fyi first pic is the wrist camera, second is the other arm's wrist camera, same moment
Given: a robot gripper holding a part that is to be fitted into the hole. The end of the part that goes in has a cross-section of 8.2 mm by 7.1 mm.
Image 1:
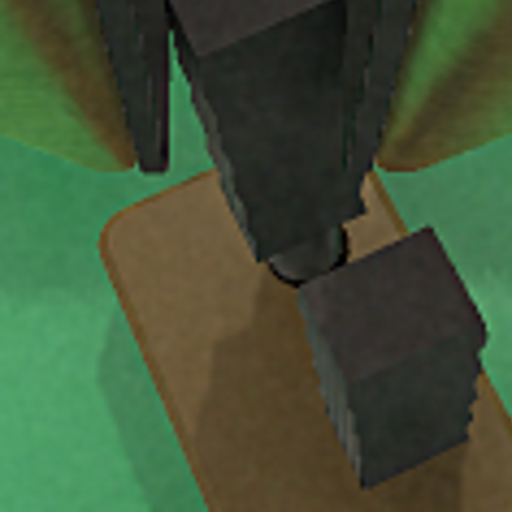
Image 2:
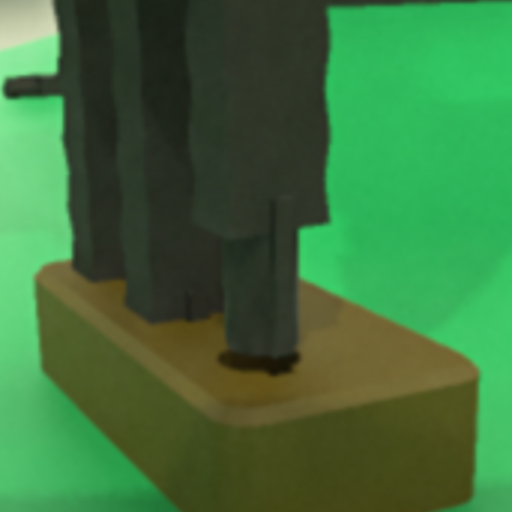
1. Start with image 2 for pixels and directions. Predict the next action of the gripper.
It's lined up and straight, so push it straight in.
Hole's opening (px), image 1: (307, 248)
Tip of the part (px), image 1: (303, 245)
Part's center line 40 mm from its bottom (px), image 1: (259, 42)
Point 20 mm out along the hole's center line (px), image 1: (290, 166)
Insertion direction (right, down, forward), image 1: [0.11, 0.43, 0.90]
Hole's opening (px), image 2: (259, 357)
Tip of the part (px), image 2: (262, 343)
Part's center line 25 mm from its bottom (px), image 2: (257, 75)
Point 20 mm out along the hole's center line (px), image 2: (255, 148)
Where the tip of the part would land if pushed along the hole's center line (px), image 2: (262, 357)
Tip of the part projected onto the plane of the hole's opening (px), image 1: (304, 250)
